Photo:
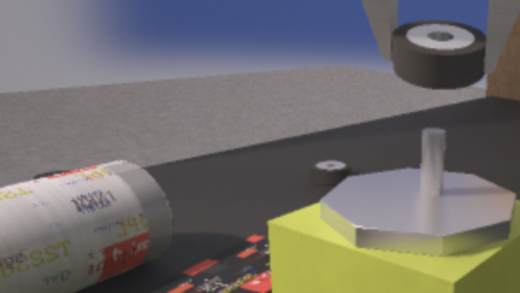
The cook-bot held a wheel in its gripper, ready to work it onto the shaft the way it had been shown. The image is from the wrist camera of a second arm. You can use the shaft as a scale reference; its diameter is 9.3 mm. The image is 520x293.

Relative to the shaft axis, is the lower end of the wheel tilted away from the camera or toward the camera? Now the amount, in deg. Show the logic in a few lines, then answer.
If it were straight, the wheel would be seen about 83° from end-on
It's seen about 66° from end-on
Its top leans 83 - 66 = 17° toward the camera, so its lower end points away from the camera
=> 17° away
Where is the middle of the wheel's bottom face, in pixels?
(439, 70)
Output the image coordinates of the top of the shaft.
(433, 130)
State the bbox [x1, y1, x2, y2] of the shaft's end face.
[422, 128, 445, 133]
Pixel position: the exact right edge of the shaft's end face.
(445, 131)
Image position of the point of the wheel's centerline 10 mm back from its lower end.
(440, 46)
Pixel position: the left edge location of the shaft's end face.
(422, 130)
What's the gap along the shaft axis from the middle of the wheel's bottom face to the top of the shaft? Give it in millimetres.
23.9 mm
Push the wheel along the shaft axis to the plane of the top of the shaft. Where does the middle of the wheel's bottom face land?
(437, 130)
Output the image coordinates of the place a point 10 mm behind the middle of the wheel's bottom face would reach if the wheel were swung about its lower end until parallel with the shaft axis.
(440, 44)
